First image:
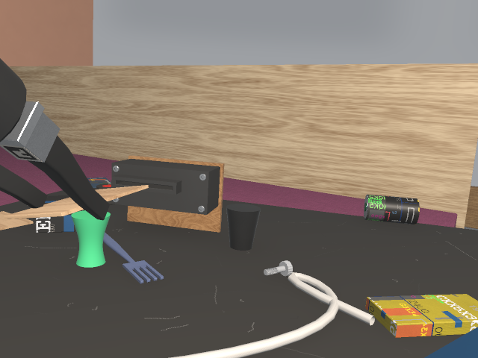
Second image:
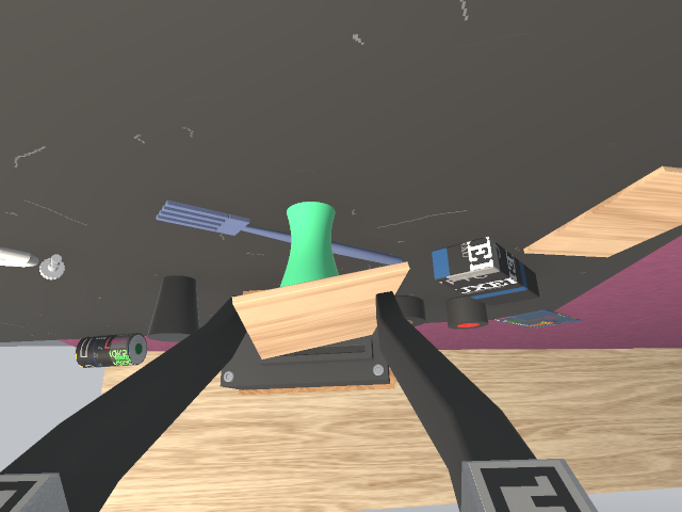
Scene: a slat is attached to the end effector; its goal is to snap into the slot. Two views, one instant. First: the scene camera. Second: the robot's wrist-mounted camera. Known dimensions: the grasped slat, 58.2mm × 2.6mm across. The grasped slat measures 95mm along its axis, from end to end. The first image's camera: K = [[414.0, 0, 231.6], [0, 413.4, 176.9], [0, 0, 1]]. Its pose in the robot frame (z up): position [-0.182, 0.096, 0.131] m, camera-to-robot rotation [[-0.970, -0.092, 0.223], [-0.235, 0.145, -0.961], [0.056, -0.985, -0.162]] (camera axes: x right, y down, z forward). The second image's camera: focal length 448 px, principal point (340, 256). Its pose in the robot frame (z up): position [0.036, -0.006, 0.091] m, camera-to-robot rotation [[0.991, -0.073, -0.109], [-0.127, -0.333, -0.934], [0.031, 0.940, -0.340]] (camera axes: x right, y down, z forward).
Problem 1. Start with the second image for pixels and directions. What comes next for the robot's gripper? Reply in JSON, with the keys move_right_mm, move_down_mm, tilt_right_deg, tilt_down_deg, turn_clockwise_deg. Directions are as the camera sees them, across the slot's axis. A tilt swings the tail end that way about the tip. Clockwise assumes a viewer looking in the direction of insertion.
{"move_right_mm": -7.2, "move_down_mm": -0.7, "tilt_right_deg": -11, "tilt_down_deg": 3, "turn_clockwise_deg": 12}
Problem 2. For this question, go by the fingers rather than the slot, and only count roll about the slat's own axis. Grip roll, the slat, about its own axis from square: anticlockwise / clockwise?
anticlockwise
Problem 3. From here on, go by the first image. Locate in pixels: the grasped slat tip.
(122, 188)
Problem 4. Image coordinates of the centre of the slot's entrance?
(143, 185)
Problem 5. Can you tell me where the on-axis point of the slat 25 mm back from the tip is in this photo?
(102, 194)
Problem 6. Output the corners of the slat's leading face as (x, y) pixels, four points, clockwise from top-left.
(97, 189), (148, 184), (148, 187), (98, 192)
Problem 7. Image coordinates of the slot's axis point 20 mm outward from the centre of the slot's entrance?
(133, 188)
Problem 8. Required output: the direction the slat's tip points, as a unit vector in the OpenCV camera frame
[0.42, -0.18, 0.89]
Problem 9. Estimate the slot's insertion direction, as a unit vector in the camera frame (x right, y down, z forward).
[0.24, -0.14, 0.96]
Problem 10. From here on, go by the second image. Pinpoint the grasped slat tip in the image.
(317, 344)
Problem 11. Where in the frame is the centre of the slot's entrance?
(313, 350)
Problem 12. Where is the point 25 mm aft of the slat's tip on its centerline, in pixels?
(318, 333)
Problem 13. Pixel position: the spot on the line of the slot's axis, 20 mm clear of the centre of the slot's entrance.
(306, 345)
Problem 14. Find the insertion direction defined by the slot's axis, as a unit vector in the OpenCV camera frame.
[0.13, 0.33, 0.93]
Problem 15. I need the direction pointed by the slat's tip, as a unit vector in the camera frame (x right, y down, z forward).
[-0.07, 0.39, 0.92]
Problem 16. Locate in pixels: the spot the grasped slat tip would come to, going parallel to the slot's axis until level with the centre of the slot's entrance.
(326, 351)
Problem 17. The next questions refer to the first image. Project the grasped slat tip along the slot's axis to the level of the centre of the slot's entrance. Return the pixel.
(136, 183)
